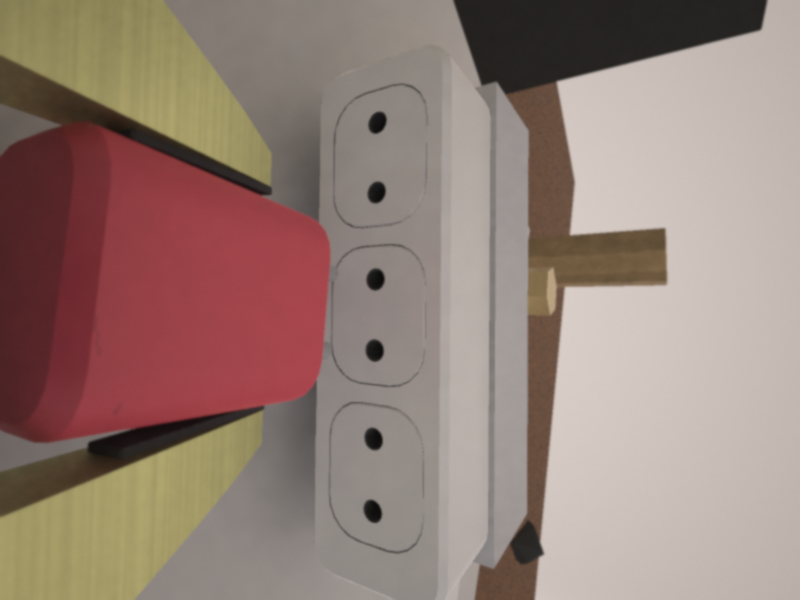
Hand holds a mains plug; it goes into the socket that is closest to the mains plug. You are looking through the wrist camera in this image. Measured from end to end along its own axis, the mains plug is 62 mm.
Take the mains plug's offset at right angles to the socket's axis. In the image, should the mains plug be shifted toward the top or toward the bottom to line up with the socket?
Toward the bottom
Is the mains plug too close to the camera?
No.
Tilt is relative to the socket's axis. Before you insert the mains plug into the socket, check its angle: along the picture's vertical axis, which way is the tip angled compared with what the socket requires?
Down
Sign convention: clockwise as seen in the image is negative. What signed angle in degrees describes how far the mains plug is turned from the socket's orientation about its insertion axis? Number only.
-2
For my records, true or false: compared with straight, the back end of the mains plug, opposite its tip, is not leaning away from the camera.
True
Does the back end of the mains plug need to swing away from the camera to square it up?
Yes
